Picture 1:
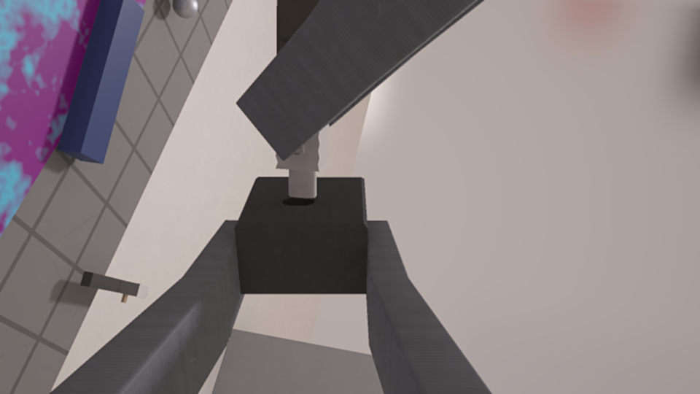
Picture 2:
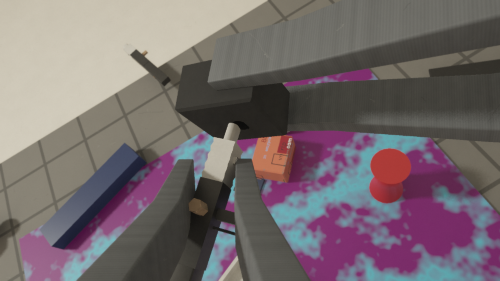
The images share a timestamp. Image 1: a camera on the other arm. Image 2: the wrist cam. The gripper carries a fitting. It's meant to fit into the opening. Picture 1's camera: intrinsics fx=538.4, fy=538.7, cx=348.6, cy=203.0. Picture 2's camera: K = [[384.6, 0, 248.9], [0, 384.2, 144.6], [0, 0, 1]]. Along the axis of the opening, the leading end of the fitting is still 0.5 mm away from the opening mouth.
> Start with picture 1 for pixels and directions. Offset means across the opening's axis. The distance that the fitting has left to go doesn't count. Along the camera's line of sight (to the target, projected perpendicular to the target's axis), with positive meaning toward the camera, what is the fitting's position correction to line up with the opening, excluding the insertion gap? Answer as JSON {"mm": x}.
{"mm": 2}
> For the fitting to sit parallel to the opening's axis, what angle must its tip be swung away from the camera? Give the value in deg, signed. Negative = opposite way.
11
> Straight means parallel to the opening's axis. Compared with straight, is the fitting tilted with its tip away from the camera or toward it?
It's tilted with its tip toward the camera.
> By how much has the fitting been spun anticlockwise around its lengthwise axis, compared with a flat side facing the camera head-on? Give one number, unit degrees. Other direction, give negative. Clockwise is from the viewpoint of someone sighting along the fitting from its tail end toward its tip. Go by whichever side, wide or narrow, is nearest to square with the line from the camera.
-19
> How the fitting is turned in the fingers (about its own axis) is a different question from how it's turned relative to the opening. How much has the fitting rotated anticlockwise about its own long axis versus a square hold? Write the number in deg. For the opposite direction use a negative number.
14
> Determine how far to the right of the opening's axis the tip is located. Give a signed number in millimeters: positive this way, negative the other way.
1
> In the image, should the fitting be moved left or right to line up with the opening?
Left
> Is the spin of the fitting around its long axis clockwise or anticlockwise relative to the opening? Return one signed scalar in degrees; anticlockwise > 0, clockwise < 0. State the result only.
-14
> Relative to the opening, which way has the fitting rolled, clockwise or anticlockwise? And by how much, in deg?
14 deg clockwise
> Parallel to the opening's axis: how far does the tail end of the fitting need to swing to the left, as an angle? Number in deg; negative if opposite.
2
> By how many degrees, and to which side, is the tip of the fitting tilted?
2° to the left
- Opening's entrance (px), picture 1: (298, 201)
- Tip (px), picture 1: (302, 196)
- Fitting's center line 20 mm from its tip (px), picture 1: (303, 101)
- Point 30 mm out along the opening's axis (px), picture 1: (292, 56)
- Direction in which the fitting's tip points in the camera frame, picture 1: [-0.03, 0.97, 0.22]
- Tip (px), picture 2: (234, 126)
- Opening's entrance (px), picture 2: (241, 125)
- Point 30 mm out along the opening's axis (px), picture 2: (230, 221)
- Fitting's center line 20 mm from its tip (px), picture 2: (215, 187)
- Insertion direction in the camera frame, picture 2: [0.10, -0.93, 0.35]
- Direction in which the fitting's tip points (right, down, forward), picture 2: [0.28, -0.92, 0.28]
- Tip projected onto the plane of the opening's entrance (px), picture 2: (234, 125)
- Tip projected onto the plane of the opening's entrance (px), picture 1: (302, 198)
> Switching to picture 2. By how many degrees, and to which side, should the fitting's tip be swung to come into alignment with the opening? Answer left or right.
11 degrees, left
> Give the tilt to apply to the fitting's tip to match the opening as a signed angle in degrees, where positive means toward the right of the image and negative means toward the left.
-11°
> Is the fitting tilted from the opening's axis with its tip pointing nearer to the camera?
Yes
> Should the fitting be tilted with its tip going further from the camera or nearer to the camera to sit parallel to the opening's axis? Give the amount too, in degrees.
5 deg further
